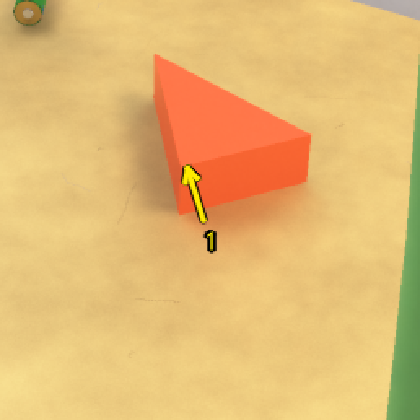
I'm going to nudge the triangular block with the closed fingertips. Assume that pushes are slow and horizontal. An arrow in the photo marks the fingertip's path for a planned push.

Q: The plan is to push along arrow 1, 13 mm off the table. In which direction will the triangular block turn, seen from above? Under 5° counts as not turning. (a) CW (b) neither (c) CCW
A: a

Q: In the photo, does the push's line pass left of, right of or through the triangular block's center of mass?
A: Left of it

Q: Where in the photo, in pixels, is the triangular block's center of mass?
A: (212, 138)

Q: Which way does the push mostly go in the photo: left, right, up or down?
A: up

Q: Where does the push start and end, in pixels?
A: From (203, 220) to (187, 168)
